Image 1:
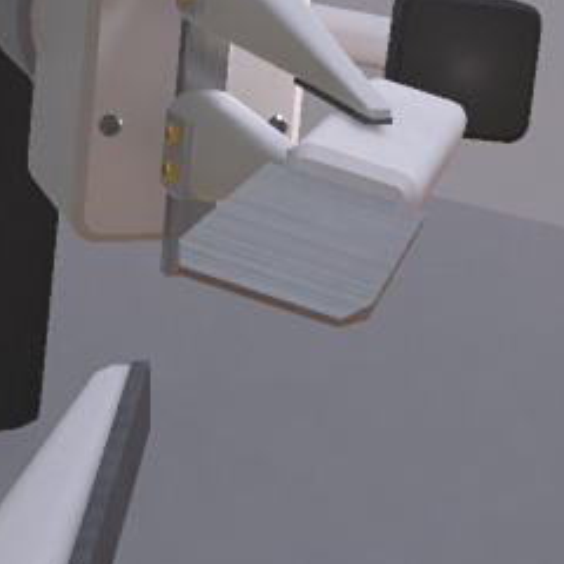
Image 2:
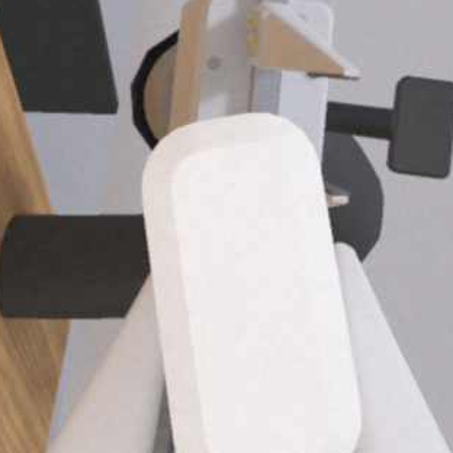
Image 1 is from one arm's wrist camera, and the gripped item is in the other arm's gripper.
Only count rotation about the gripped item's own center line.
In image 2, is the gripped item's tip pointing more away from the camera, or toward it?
Away
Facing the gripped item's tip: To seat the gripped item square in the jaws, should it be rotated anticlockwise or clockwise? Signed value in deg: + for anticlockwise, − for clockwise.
+12
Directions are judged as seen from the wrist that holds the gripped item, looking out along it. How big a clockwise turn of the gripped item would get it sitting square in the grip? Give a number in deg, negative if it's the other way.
+12
